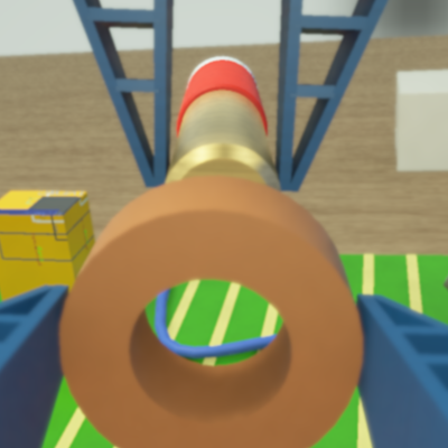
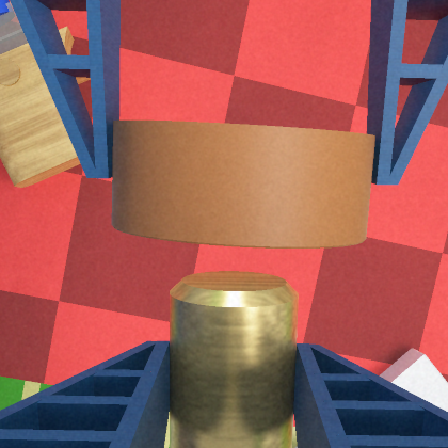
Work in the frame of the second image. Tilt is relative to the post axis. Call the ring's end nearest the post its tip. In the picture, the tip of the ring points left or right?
left
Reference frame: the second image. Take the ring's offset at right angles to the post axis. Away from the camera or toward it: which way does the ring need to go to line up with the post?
toward
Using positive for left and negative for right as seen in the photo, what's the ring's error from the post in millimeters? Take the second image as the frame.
-0.7 mm
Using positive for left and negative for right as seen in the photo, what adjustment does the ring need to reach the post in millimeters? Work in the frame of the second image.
+0.7 mm
